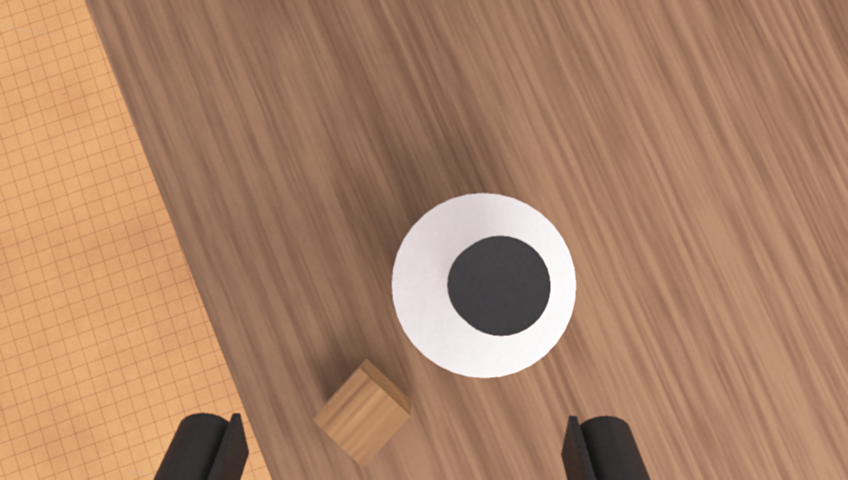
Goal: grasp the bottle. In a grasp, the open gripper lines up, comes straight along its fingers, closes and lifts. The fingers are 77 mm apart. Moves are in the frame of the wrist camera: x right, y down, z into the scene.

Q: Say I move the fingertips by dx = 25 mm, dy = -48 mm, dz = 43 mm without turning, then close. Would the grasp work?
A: Yes

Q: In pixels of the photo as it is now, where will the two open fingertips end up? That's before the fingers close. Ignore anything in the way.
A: (366, 233) and (608, 235)

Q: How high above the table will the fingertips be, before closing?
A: 118 mm
